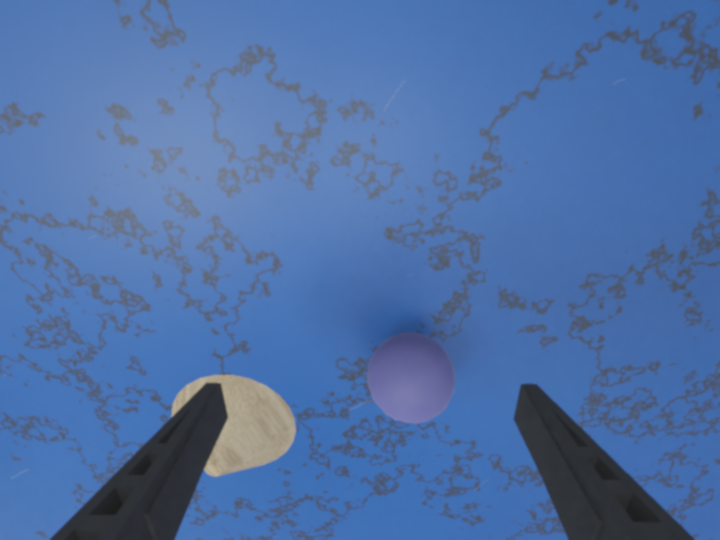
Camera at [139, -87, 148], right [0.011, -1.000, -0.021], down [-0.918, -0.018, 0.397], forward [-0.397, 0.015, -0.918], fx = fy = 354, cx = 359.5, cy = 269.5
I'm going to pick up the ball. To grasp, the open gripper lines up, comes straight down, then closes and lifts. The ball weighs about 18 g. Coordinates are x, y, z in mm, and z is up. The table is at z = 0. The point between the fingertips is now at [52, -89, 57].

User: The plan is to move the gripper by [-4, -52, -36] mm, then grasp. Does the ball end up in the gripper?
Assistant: No.
